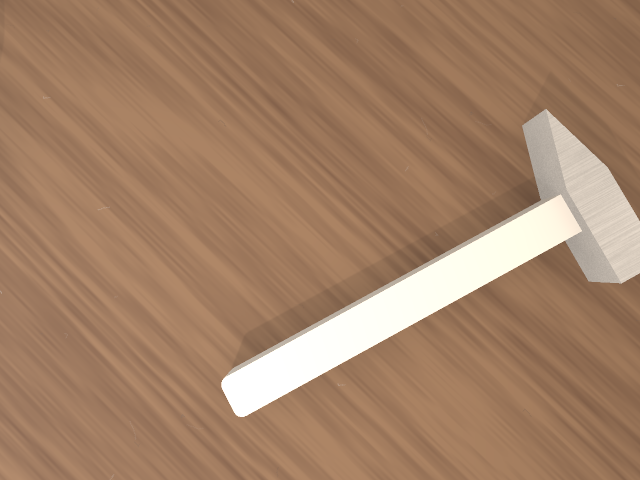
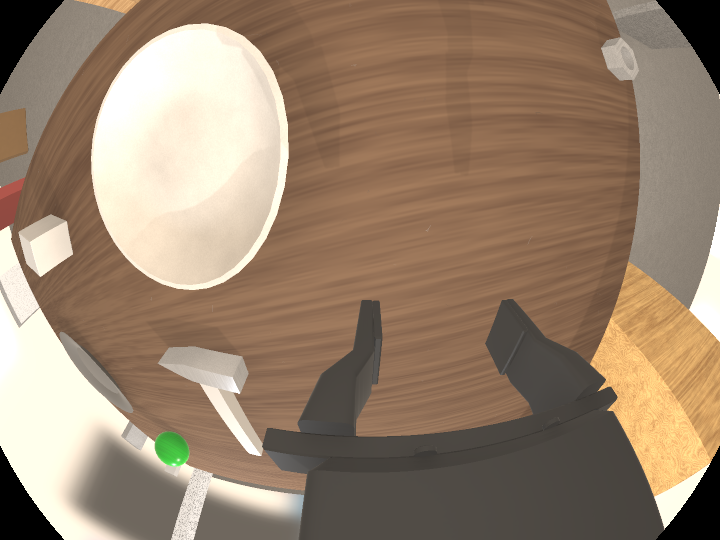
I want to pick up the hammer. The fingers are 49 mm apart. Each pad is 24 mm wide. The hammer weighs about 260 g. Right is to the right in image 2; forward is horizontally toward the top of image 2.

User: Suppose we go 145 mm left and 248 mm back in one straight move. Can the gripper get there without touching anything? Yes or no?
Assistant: Yes
